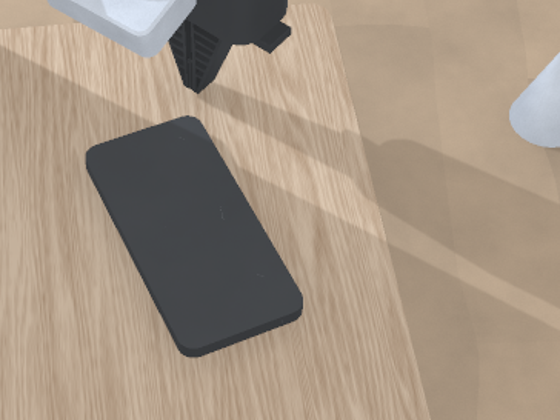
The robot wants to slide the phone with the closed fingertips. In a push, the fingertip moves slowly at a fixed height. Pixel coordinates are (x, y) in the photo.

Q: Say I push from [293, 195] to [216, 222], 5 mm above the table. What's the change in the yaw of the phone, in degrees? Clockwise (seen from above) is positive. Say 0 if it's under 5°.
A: 0
